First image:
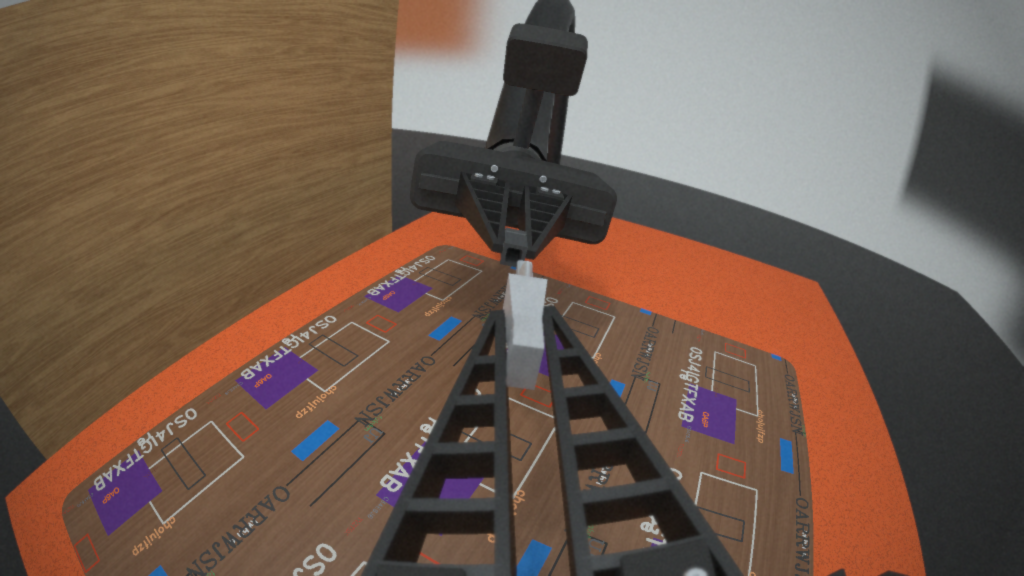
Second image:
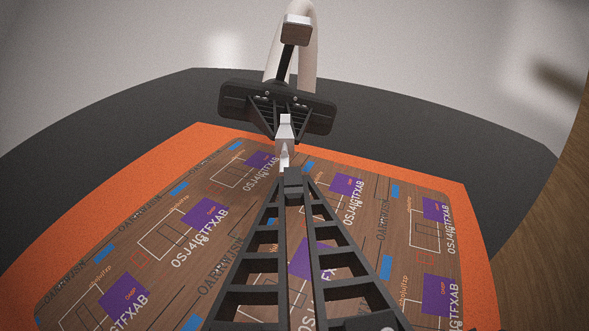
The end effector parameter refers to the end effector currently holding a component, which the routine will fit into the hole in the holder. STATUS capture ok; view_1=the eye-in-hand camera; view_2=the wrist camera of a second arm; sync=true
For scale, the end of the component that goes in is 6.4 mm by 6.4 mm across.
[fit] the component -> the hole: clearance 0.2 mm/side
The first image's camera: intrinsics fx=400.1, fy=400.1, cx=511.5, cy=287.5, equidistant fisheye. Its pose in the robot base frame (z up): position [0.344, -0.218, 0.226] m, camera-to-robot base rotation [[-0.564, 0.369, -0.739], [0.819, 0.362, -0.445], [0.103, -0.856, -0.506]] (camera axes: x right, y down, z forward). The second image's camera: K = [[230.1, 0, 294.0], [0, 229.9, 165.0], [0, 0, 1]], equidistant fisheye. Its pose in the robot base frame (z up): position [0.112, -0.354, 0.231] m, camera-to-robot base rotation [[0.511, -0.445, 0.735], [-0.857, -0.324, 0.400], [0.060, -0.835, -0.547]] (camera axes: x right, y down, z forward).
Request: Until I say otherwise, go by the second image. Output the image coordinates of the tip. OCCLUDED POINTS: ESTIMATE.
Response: (284,175)
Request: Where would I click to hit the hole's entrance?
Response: (292,173)
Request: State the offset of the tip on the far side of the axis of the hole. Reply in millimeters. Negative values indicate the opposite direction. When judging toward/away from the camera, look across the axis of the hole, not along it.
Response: 3.7
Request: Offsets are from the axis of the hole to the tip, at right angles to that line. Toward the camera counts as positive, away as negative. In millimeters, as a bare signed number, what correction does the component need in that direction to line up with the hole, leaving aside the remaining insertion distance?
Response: 3.7
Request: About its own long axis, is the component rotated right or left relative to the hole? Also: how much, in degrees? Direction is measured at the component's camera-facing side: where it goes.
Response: 3° right
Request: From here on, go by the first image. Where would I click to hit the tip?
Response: (524,267)
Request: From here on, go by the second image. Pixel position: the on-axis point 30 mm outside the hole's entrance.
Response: (290,145)
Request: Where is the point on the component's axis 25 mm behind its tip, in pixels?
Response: (284,152)
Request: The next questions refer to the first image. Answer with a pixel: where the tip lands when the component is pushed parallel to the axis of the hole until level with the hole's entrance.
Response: (523,265)
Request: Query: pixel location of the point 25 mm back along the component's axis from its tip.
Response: (524,292)
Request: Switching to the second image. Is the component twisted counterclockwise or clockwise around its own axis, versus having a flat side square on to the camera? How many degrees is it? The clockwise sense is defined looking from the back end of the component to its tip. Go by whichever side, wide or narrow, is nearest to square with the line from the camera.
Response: Hard to tell from this view: somewhere between 12° clockwise and 17° counterclockwise. I'd look again from closer, or from another side.
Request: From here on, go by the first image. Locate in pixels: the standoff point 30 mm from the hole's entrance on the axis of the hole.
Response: (513,286)
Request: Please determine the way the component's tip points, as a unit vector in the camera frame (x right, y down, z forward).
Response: [0.03, -0.42, 0.91]
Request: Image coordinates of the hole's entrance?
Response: (513,255)
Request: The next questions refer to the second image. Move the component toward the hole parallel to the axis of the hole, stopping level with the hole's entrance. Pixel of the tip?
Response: (284,178)
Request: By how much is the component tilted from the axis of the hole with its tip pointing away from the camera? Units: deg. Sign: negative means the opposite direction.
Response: 1
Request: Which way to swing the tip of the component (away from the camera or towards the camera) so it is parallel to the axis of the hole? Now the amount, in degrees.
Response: 1° towards
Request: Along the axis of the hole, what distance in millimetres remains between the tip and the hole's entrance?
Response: 2.2 mm
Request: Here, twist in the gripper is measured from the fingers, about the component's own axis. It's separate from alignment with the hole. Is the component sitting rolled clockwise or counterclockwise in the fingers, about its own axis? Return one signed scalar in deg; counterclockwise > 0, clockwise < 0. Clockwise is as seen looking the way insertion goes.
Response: -14
